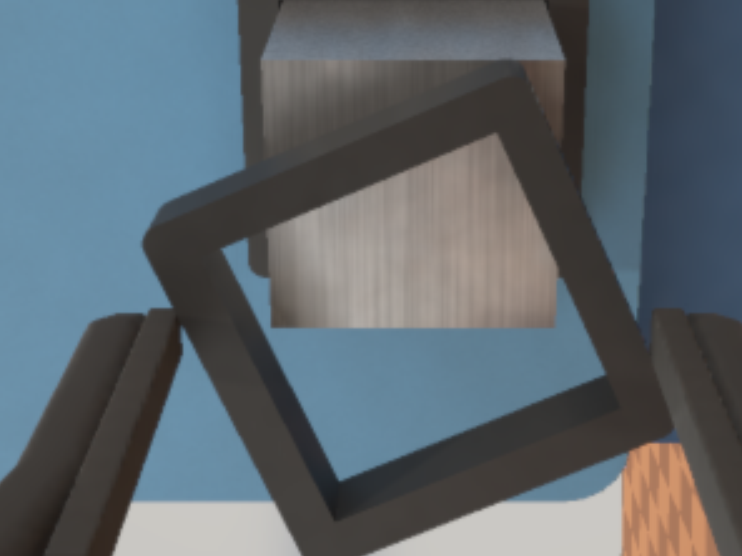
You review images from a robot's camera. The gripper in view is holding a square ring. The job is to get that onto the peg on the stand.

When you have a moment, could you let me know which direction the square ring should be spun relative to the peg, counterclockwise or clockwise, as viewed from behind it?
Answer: Clockwise
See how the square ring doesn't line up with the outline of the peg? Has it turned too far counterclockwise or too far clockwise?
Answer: counterclockwise
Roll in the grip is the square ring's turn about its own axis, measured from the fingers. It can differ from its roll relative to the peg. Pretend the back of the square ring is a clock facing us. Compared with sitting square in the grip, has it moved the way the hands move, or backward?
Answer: It has moved backward, 24°.
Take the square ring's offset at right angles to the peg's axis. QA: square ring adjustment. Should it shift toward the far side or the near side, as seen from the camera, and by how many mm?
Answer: Near side, 7.9 mm
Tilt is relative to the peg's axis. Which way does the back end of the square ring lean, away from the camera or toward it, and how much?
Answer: Toward the camera, 5 degrees.
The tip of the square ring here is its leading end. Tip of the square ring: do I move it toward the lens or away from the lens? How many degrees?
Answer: Toward the lens, 5°
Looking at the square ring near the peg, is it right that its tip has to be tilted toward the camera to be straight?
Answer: Yes
